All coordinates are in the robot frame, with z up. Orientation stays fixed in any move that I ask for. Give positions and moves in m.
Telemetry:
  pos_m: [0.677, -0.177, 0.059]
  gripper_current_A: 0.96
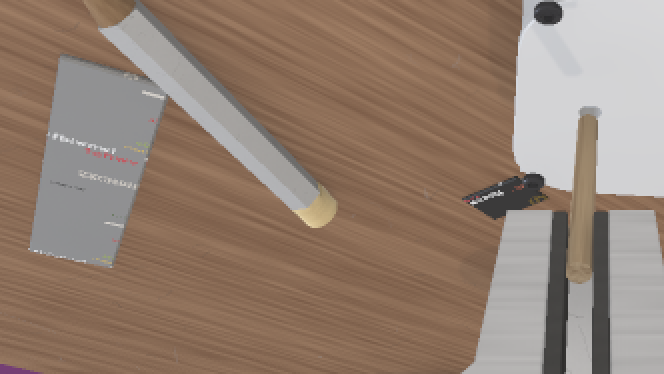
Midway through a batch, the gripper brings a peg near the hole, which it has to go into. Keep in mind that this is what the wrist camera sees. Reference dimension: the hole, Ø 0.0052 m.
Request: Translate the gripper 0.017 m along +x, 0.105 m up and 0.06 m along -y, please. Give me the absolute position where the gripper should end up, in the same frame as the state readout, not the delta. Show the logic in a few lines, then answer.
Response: Now at [0.677, -0.177, 0.059]
Move by [0.017, -0.060, 0.105]
x: 0.677 + 0.017 = 0.694
y: -0.177 - 0.060 = -0.237
z: 0.059 + 0.105 = 0.164
Answer: [0.694, -0.237, 0.164]
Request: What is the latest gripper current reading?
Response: 0.96 A
